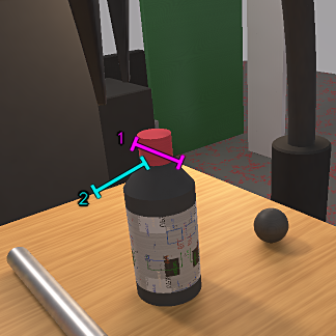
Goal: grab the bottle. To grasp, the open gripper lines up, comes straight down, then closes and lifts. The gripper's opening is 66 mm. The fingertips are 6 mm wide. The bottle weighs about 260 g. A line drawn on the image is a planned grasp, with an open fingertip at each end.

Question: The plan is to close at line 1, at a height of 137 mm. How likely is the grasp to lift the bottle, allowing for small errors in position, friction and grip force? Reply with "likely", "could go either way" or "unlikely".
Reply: likely
